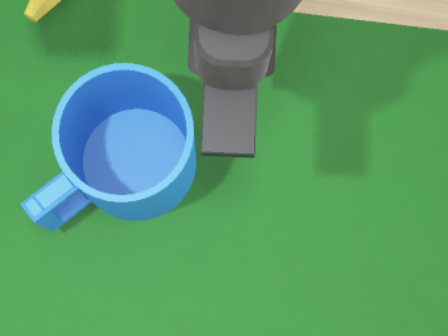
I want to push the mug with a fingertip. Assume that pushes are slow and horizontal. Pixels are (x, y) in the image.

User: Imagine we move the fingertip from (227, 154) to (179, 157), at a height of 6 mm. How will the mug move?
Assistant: It slides along with almost no turn.
